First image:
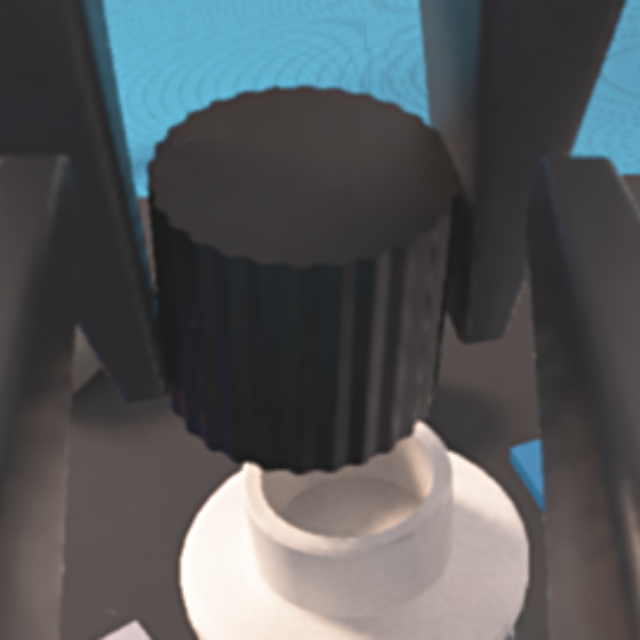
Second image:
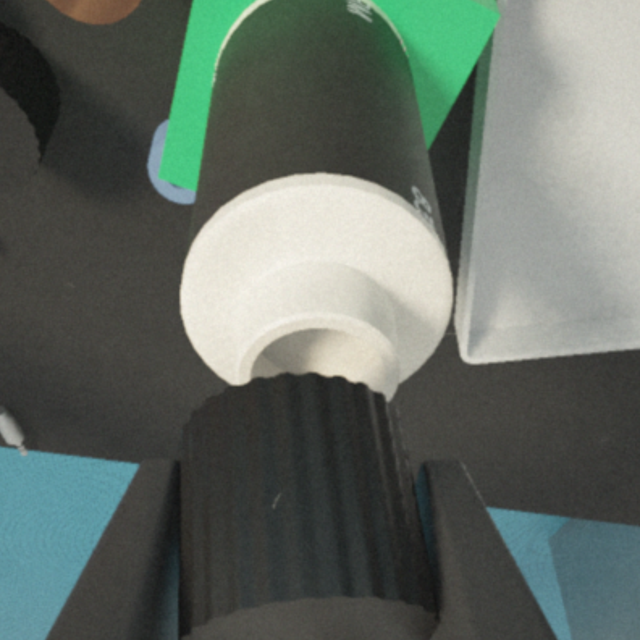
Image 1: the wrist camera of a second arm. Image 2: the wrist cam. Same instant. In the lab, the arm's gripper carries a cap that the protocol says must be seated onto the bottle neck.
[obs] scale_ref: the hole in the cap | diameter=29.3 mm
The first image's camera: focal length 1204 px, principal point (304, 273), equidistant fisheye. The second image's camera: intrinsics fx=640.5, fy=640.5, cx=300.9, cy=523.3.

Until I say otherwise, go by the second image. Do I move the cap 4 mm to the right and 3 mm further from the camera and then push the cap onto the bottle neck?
Not yet. Swing the cap's rear end 4.8° to the left and 5.2° nearer to the camera, pivoting on its leading end. Then make that move, and slide it straight on.

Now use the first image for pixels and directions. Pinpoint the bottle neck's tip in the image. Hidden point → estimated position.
(346, 473)

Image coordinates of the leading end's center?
(301, 371)

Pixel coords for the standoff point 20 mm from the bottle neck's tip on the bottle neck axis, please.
(336, 359)

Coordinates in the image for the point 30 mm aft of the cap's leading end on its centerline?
(303, 177)

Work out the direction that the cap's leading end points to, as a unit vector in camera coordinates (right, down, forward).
[-0.01, 0.76, 0.64]

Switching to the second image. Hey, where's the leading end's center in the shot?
(292, 445)

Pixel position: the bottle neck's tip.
(317, 381)

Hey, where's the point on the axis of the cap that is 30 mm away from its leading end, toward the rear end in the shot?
(309, 632)

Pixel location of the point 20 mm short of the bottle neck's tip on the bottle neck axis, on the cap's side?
(319, 474)

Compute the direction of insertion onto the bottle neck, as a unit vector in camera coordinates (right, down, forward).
[0.00, -0.85, 0.53]

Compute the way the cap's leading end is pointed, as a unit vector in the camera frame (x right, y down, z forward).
[-0.08, -0.89, 0.45]

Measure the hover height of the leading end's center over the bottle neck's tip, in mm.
17 mm

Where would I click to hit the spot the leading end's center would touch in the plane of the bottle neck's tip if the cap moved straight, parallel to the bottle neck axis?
(292, 368)

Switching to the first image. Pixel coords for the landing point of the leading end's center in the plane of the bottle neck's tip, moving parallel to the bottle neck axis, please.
(311, 463)
